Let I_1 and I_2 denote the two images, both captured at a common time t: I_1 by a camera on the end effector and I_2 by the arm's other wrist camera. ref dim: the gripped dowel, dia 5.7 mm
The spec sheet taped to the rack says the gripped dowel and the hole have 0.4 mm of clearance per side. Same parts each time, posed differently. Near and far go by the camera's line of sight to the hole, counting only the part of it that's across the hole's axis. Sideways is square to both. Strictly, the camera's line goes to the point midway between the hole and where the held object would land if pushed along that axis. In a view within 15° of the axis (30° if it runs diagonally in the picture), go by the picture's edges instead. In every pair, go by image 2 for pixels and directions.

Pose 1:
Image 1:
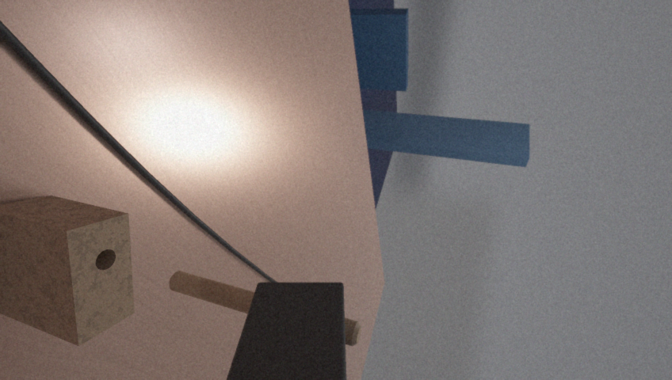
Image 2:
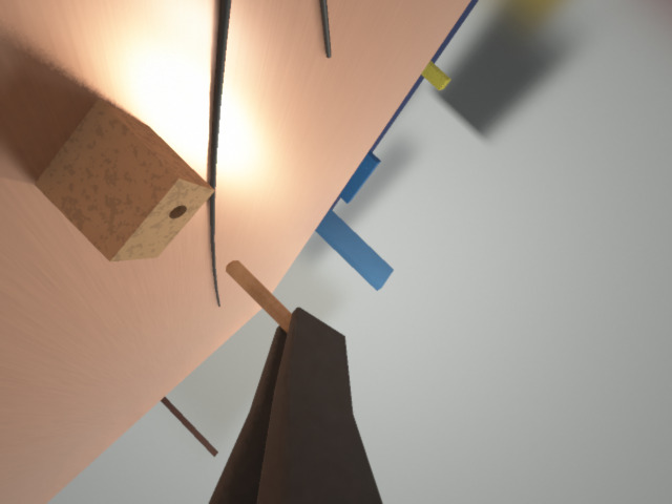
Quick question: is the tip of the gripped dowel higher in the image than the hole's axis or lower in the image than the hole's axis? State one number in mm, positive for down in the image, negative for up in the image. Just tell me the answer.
0.0

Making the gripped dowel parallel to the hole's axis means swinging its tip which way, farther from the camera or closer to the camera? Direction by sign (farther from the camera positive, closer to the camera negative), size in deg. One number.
0

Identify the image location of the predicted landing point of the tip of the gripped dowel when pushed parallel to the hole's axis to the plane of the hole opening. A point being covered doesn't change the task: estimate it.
[178, 212]

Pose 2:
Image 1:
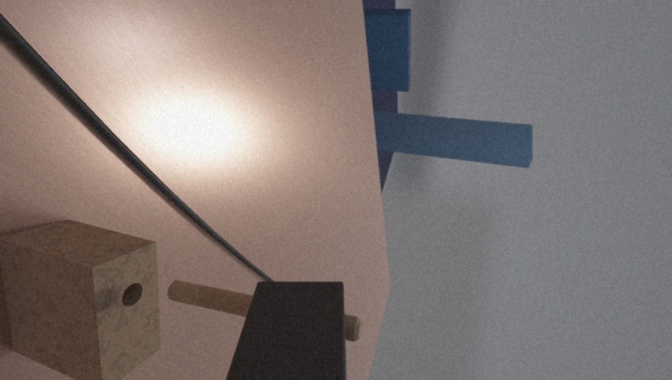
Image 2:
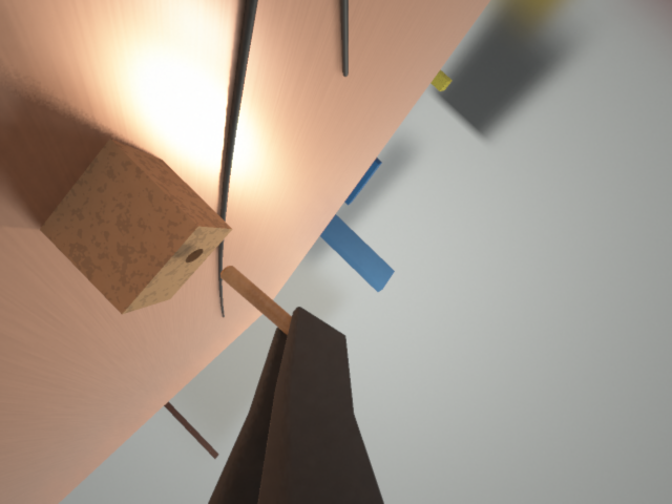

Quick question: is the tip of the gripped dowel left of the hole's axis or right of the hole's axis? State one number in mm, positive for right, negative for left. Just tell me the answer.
3.6

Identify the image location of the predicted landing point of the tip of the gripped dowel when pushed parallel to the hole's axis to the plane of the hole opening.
[207, 252]

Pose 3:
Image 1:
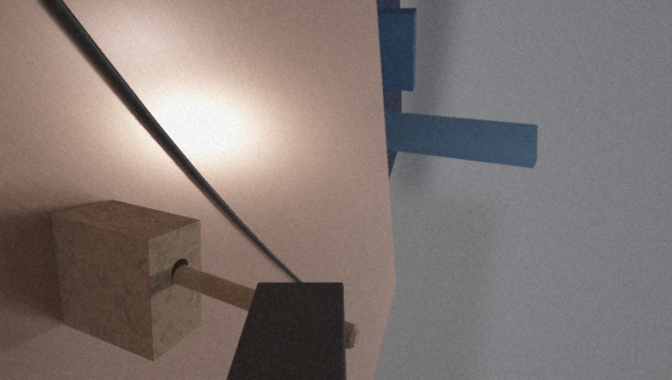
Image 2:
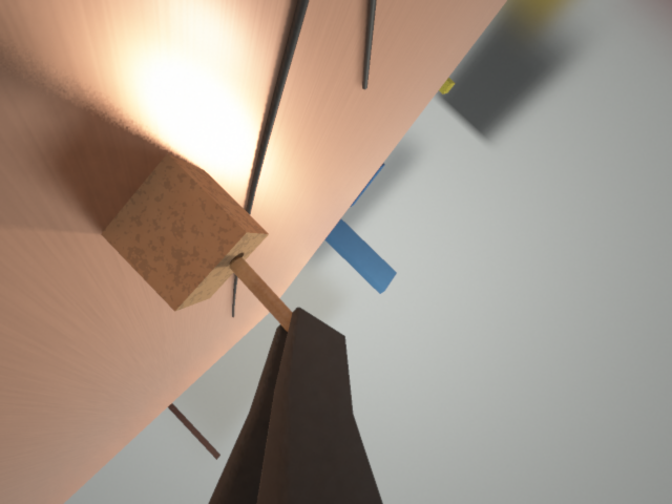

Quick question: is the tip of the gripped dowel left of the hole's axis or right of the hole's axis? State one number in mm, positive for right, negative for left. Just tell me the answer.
-1.2

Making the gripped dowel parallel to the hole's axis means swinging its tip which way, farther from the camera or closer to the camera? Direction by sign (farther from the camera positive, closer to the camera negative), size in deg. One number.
-2

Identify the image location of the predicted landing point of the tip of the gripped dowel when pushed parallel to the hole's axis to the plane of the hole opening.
[234, 260]

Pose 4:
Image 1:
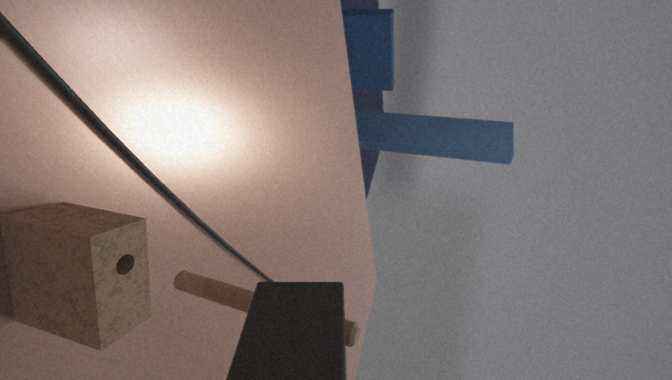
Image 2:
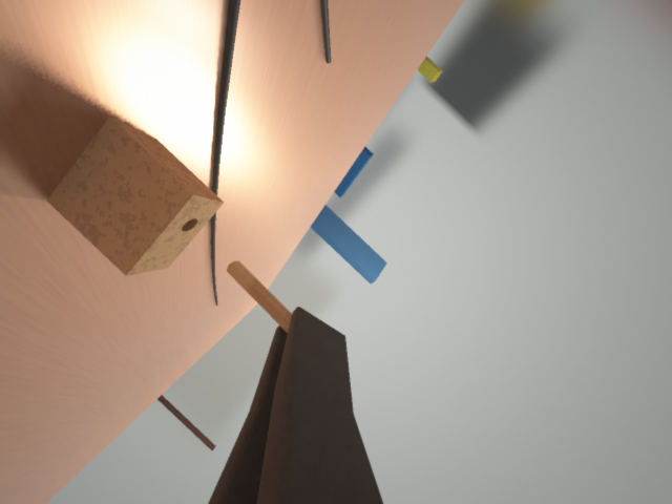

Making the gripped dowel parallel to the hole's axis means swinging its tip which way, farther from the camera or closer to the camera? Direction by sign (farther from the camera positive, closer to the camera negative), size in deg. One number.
-5

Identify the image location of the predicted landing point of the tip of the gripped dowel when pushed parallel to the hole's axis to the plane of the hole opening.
[188, 223]

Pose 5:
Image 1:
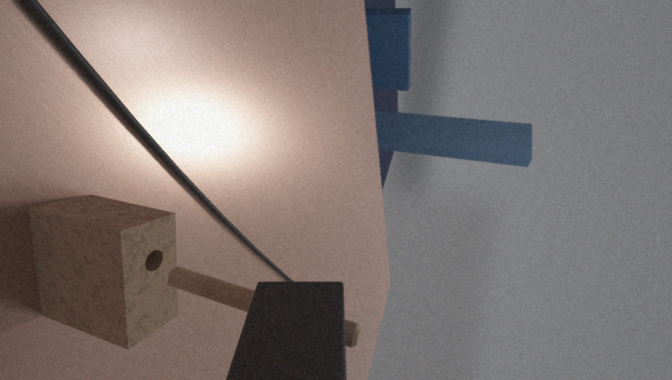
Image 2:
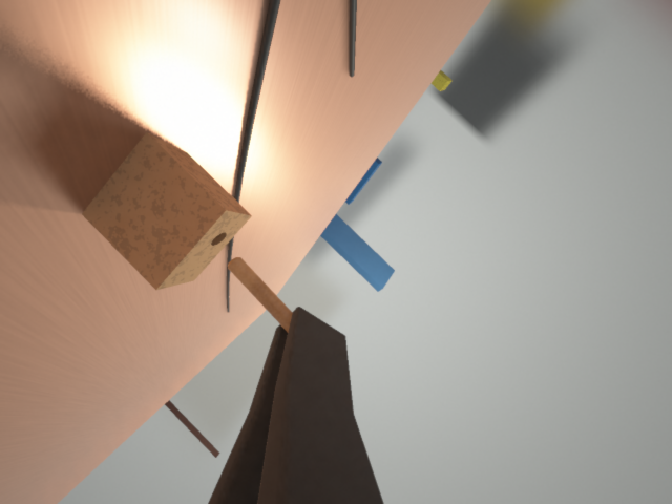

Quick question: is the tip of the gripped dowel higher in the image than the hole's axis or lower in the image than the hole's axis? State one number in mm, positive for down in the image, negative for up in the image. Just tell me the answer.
2.0

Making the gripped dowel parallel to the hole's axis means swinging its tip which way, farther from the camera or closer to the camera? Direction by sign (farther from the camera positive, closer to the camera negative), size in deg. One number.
2

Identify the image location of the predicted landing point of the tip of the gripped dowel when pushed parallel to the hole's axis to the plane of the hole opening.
[212, 240]

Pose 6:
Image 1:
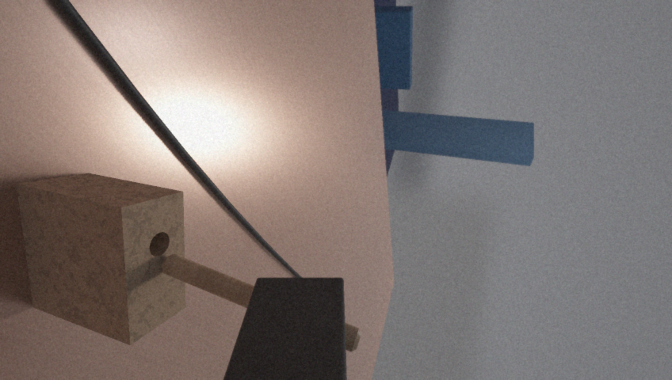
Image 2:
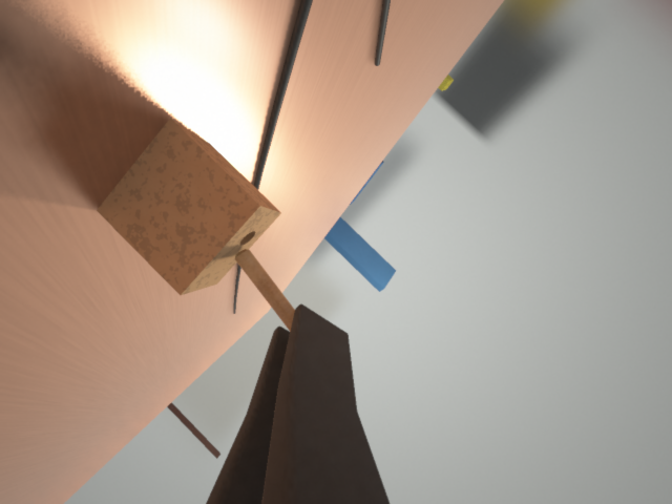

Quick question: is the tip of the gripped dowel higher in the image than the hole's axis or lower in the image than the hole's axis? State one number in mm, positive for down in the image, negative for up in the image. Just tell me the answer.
4.8

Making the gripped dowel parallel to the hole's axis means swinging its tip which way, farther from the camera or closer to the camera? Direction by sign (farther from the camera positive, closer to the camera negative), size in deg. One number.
8

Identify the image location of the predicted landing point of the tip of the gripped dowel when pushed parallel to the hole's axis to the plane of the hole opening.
[238, 250]
